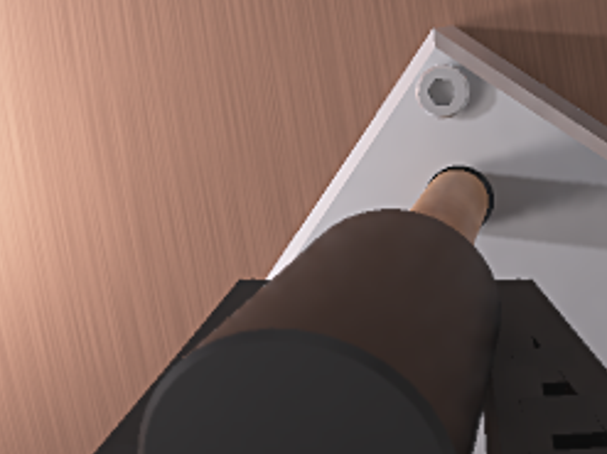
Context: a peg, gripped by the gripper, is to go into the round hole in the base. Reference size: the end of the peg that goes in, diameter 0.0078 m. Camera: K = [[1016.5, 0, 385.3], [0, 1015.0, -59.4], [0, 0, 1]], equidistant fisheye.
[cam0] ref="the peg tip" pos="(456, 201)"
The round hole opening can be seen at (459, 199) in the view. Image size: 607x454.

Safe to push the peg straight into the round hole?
Yes. It's lined up and straight, so slide it straight in.
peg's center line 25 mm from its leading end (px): (430, 247)
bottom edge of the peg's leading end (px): (456, 231)
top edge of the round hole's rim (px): (459, 165)
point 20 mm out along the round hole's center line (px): (440, 235)
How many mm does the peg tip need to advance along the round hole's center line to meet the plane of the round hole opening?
Unclear from nearly end-on: probably 0 to 11 mm. A look from the side would settle it.
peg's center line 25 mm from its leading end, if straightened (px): (430, 247)
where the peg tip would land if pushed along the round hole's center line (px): (456, 200)
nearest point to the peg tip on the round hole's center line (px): (459, 199)
